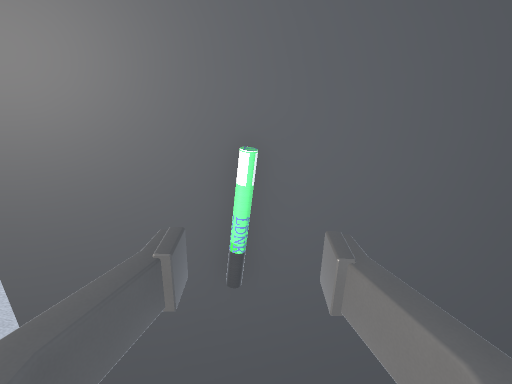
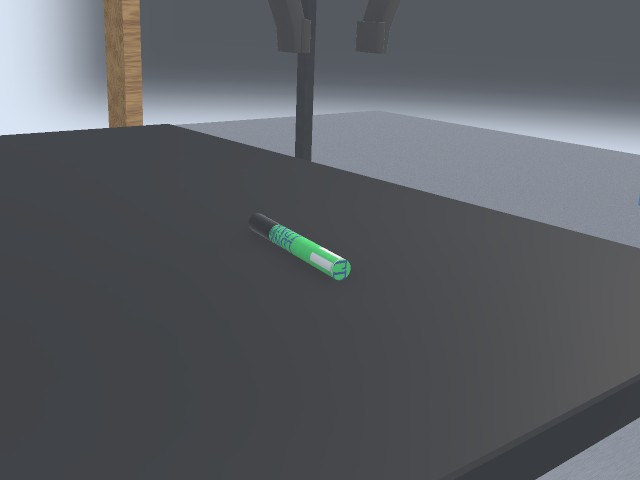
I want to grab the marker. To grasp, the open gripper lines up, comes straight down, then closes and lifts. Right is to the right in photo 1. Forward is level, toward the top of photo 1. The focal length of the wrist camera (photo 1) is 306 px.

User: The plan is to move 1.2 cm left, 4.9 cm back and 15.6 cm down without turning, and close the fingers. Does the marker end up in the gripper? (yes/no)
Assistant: yes
